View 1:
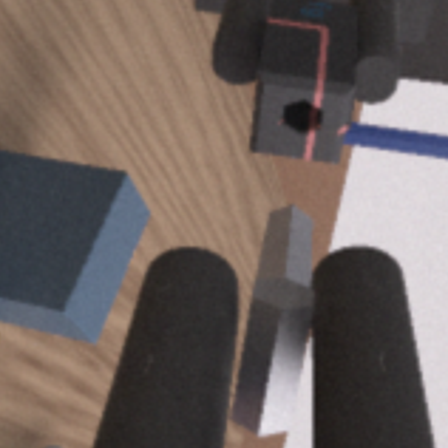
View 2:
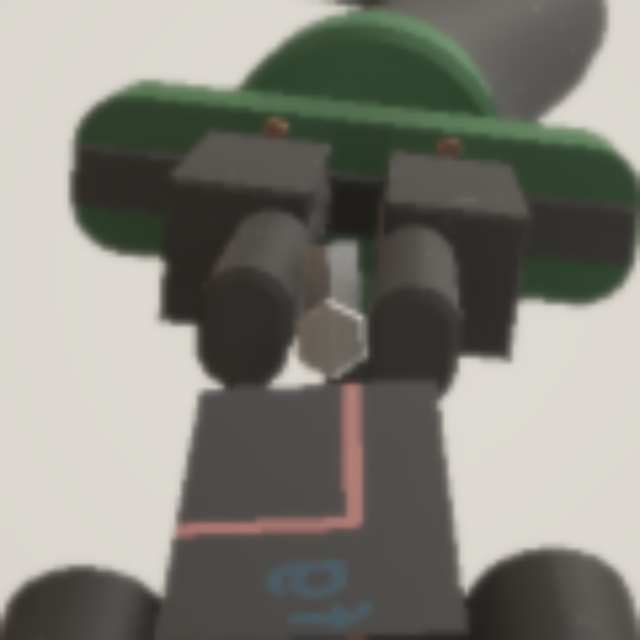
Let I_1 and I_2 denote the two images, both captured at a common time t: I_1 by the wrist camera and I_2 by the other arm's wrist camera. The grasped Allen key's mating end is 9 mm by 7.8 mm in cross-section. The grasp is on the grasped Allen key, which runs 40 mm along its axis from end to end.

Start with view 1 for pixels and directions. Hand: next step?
Swing the grasped Allen key's tail end 29° away from the viewer, pivoting on its tip. Then guide it straight in.
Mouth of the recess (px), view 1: (301, 117)
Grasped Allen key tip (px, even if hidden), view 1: (288, 226)
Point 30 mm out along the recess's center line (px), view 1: (289, 226)
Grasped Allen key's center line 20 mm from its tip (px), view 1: (283, 274)
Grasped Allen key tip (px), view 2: (331, 339)
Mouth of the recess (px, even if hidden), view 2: (329, 501)
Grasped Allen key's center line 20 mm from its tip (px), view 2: (333, 337)
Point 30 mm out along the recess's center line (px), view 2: (331, 340)
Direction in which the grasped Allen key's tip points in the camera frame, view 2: [0.02, -0.04, -1.00]
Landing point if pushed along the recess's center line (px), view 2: (328, 500)
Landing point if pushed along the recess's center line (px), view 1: (301, 117)
